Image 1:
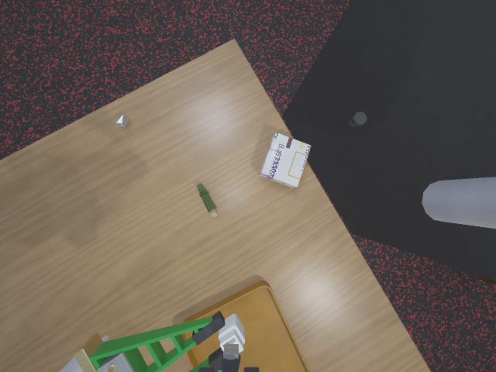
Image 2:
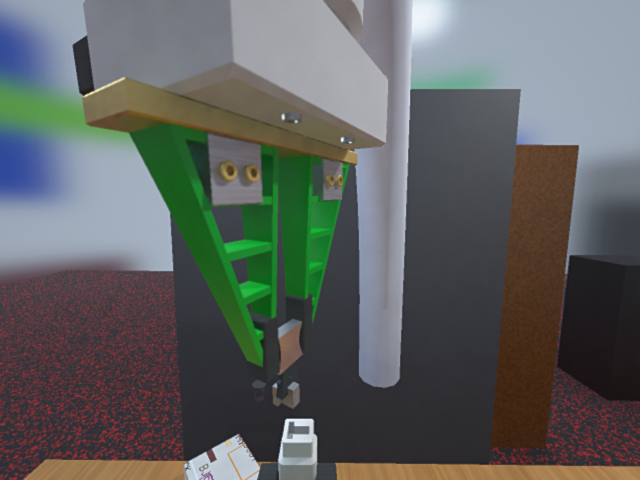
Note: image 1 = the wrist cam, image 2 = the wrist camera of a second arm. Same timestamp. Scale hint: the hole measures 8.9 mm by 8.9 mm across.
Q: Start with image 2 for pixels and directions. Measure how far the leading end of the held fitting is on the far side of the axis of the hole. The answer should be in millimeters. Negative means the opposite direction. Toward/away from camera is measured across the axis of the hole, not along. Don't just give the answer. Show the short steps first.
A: Image 2: tip at (288, 401), hole at (298, 430)
Image 1: tip at (231, 350), hole at (231, 347)
Let g be the gap along the axis, d the offset away from image 2's camera, and s the offset to the right in image 2
s ≈ -4.1 mm
In image 2 it looks 9.8 mm out along the axis: 0.76 g + 0.65 d + 0.01 s = 9.8
In image 1 it looks 1.6 mm out along the axis: 0.56 g - 0.49 d + 0.66 s = 1.6
Solving: g = 10.3 mm, d = 3.0 mm
Answer: 3.0

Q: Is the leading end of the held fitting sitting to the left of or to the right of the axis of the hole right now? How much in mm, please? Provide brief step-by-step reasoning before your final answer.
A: Tip at (288, 401), hole at (298, 430)
Gap along the axis ≈ 10.4 mm
Pushed straight in, it lands at (288, 425)
Its miss has a component of 10.1 px left
Scale that way ≈ 2.45 px/mm
Offset = 10.1 / 2.45 = 4.1 mm
Answer: left, 4.1 mm

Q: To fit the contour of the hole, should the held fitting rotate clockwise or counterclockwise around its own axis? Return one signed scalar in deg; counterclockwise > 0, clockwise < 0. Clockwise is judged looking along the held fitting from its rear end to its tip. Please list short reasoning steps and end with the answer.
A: Across its tip, its midline runs from (280, 397) to (296, 405)
Matched to the hole, that would run from (278, 401) to (297, 401)
So it's rolled about 31° clockwise
Answer: 31

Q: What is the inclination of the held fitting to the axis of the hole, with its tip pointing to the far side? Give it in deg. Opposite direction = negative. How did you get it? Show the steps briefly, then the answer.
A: Tip at (288, 401)
30 mm back along its center line: (286, 334)
If it were straight, that would be at (287, 331)
The difference has a component of 2.7 px to the near side
At about 1.08 px/mm, that's 2.7 / 1.08 = 2.5 mm
Its rear end leans asin(2.5 / 30) = 5° that way, so its tip points to the far side
Answer: 5

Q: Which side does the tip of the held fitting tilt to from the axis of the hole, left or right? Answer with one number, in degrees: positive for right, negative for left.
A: 1

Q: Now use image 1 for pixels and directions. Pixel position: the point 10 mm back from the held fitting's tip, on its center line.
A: (230, 364)

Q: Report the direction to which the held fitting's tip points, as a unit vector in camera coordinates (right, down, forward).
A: [-0.01, 0.02, 1.00]

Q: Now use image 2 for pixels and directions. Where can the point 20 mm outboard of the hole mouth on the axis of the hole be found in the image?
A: (298, 383)

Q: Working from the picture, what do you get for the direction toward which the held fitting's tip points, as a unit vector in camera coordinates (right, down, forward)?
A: [0.00, 0.99, 0.17]

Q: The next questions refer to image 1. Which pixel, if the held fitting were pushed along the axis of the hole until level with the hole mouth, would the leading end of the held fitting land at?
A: (231, 339)
